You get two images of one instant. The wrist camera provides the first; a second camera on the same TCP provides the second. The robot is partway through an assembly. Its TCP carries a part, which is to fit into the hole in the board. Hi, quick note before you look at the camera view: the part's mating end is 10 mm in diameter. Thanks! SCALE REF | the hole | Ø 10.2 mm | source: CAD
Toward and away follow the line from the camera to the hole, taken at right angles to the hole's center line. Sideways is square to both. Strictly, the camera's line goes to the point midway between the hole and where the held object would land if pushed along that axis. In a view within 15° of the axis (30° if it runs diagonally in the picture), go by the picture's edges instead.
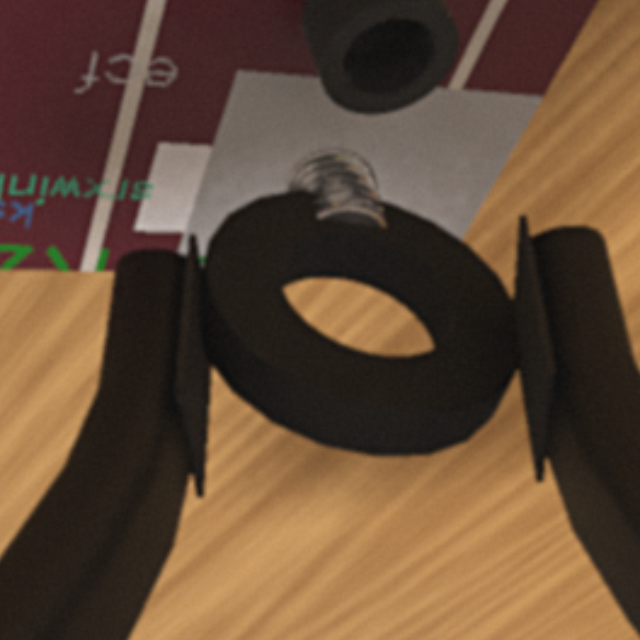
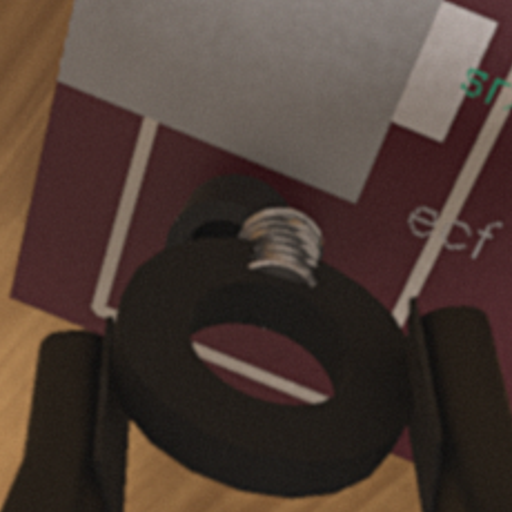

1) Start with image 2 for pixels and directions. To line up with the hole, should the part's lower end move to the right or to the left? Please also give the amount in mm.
left, 5 mm
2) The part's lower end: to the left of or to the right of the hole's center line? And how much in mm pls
right, 5 mm
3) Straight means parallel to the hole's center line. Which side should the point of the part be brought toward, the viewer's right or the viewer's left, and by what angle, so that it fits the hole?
The viewer's right, 10°
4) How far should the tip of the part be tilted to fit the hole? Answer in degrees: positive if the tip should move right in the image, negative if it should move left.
+10°
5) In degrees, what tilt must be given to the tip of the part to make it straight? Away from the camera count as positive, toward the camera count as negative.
+6°
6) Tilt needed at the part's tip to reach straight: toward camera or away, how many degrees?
Away, 6°
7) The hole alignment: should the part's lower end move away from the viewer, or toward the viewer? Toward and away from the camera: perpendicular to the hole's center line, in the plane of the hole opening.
away
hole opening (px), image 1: [389, 59]
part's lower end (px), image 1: [329, 184]
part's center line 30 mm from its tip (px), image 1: [375, 381]
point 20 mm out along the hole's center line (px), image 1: [446, 193]
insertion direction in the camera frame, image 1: [-0.24, -0.82, 0.52]
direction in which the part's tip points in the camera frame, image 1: [-0.13, -0.74, 0.66]
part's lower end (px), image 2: [281, 241]
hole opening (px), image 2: [224, 258]
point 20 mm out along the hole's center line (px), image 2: [183, 338]
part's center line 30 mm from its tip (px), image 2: [255, 423]
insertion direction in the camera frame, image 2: [0.24, -0.61, 0.75]
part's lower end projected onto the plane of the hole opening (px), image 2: [295, 208]
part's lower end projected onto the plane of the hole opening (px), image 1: [309, 126]
